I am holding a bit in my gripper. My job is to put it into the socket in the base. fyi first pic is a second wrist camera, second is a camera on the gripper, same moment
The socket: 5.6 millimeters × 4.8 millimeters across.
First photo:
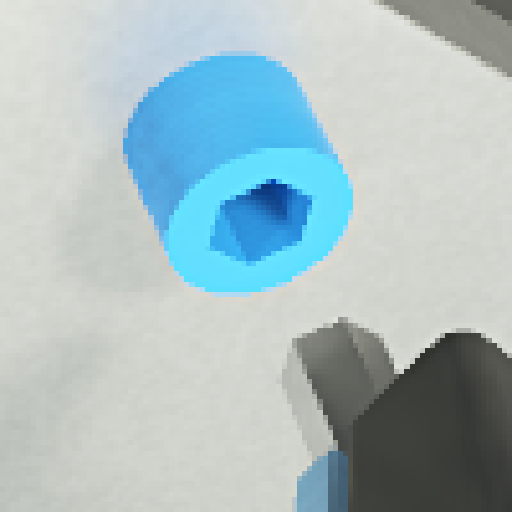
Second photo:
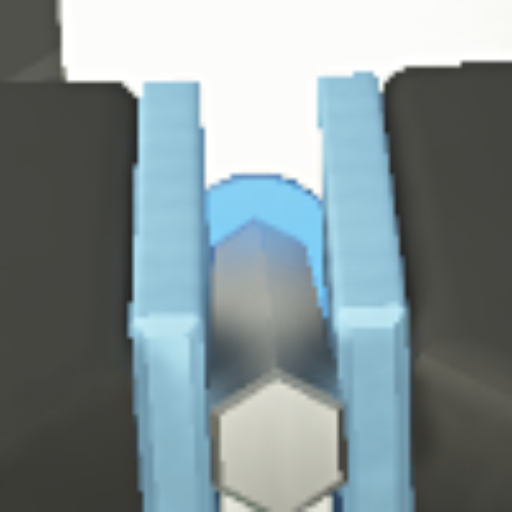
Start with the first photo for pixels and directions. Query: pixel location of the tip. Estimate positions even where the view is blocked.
(328,353)
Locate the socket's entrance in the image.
(261,222)
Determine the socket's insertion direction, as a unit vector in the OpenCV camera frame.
[-0.37, -0.65, 0.67]
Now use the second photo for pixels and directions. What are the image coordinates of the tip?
(260,272)
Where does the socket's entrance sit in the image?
(257,271)
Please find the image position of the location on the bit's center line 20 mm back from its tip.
(267,336)
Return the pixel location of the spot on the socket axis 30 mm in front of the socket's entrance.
(258,338)
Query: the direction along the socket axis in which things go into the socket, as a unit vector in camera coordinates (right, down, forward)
[0.00, 0.08, 1.00]
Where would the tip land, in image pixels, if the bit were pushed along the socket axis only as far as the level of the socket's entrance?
(260,257)
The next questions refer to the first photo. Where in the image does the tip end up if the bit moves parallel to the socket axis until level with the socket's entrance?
(268,229)
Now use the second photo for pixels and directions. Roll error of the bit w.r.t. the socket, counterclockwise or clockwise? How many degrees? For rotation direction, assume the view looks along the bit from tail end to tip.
1° clockwise
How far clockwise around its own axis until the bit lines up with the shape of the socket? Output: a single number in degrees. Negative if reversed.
-1
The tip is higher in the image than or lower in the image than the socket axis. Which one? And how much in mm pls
0.7 mm higher
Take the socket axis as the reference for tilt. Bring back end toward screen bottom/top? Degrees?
Toward screen top, 2°
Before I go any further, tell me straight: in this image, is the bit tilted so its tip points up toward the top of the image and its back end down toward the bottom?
Yes
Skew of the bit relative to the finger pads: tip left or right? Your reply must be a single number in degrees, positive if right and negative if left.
-1
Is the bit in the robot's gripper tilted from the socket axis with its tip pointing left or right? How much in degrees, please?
1° left
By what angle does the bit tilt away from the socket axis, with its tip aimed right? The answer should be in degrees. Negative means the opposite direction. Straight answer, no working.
-1
